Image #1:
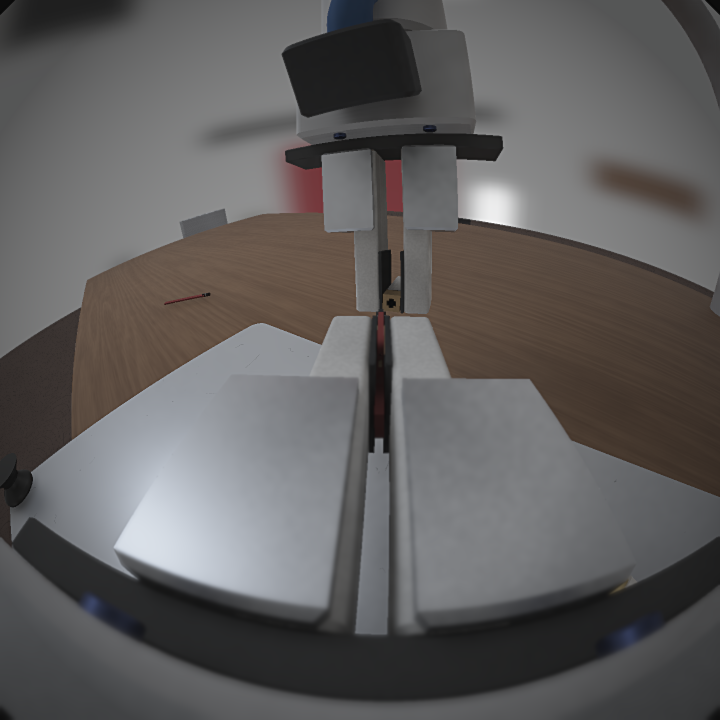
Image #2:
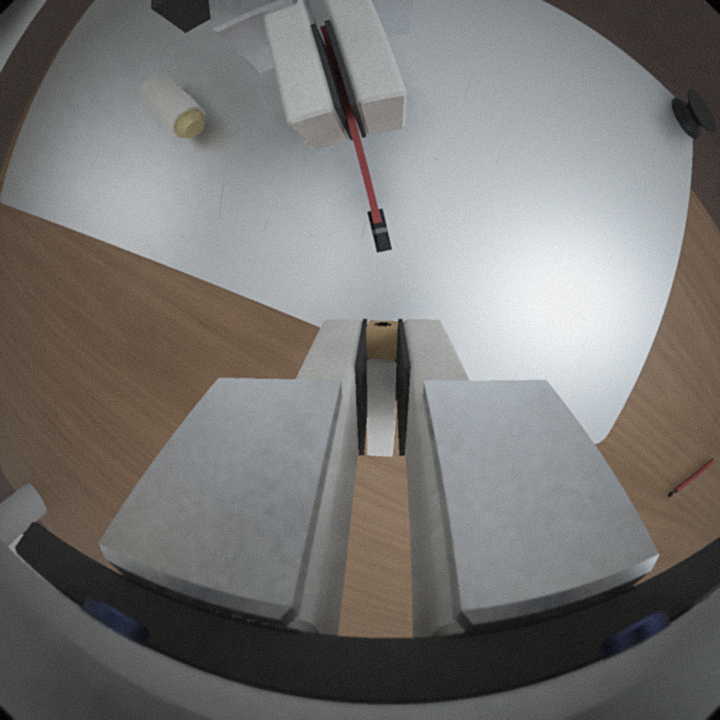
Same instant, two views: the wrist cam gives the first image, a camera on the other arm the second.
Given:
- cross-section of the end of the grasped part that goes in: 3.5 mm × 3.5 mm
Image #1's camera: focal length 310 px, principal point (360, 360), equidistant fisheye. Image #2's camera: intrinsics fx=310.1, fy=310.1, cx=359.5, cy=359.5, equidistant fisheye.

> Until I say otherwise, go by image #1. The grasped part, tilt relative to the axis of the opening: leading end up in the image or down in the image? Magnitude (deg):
0°

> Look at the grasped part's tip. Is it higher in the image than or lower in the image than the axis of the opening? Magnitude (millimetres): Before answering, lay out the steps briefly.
Leading end at (381, 313), opening at (391, 303)
Gap along the axis ≈ 17.2 mm
Pushed straight in, it lands at (390, 300)
Its miss has a component of 3.0 px up in the image
Scale that way ≈ 2.36 px/mm
Offset = 3.0 / 2.36 = 1.3 mm
Final answer: Higher, 1.3 mm

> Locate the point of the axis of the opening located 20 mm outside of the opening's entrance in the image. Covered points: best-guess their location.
(380, 319)

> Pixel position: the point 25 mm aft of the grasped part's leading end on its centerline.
(380, 343)

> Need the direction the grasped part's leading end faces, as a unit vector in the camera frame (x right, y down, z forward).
[0.07, -0.47, 0.88]

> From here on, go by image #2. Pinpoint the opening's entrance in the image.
(382, 324)

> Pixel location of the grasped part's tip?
(384, 251)

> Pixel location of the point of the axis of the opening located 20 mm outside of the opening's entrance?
(382, 238)

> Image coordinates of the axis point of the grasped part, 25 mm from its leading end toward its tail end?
(358, 146)

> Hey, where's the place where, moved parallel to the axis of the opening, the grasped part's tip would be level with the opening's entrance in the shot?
(384, 325)
